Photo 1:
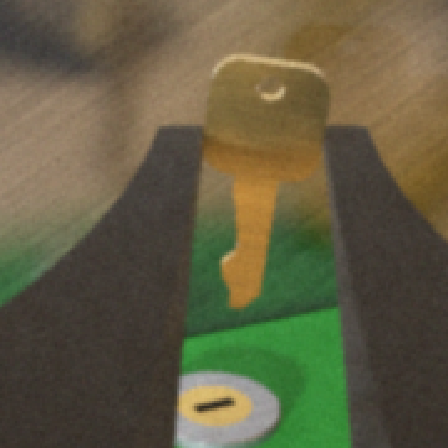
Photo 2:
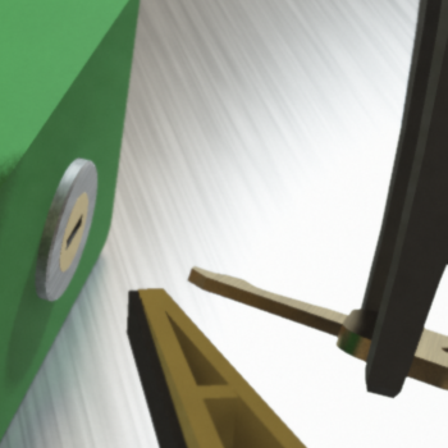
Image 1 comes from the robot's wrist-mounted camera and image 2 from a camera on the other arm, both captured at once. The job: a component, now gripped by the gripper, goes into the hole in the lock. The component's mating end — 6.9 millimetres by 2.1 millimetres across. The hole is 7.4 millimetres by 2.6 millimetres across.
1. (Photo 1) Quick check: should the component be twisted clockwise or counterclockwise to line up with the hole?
counterclockwise
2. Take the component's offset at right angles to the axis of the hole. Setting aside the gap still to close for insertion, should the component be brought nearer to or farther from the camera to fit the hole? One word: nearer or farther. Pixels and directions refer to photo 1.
nearer
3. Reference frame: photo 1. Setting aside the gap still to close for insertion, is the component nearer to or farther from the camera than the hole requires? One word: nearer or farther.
farther
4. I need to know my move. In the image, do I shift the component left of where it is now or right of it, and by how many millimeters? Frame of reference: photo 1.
Left of it, 2.7 mm
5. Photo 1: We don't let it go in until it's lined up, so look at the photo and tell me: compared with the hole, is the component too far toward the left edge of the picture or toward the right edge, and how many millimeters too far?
Toward the right edge, 2.7 mm
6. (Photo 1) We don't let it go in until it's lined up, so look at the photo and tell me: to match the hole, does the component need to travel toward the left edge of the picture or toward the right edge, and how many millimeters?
Toward the left edge, 2.7 mm
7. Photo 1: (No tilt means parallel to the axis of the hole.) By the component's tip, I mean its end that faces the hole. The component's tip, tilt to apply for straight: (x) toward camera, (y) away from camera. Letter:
y
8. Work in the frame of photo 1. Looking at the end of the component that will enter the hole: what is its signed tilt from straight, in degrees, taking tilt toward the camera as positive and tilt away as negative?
2°
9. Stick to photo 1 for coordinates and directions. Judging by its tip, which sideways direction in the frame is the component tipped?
Left
